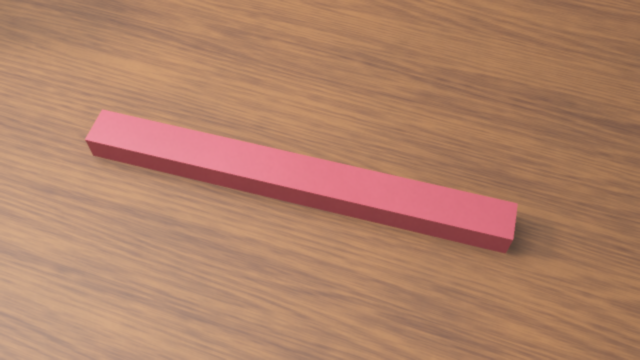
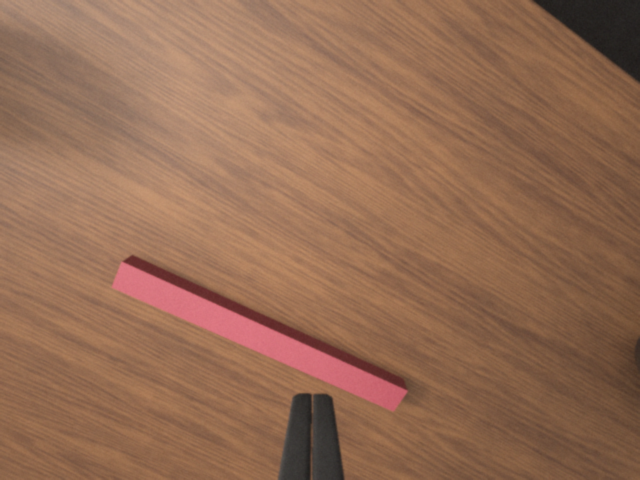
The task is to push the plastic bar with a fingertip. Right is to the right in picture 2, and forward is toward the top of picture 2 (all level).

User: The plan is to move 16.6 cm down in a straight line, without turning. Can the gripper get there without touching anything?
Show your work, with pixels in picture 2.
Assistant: Path of the gripper's tip: (312, 401) to (315, 231)
Height above the table: 18.7 cm to 2.1 cm
Nothing is in the way.
Answer: Yes
